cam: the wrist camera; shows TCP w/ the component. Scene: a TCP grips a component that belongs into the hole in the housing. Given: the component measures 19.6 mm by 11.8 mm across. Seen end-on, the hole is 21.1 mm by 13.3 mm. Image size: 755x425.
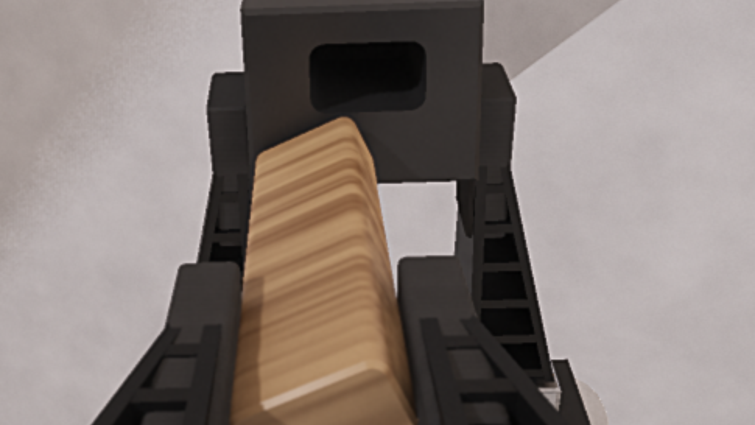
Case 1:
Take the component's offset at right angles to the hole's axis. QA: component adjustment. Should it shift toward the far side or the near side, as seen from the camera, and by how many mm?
Near side, 14.0 mm
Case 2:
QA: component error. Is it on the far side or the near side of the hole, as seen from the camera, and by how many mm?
Far side, 14.0 mm
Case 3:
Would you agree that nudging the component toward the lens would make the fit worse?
No
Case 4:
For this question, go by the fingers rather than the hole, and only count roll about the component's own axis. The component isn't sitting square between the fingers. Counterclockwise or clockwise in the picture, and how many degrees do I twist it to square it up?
Clockwise, 24°
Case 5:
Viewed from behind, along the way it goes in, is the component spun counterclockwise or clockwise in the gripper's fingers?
counterclockwise
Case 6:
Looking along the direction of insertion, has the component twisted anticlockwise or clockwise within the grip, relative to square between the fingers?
anticlockwise
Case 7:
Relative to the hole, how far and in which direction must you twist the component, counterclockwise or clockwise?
Twist it 24° clockwise.
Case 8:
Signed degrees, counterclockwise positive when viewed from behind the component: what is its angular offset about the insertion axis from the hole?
+24
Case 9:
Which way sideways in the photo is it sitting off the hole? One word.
left
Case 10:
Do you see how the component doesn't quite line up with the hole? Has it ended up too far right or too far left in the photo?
It's ended up too far left.
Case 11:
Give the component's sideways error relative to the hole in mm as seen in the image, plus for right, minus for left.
-11.3 mm
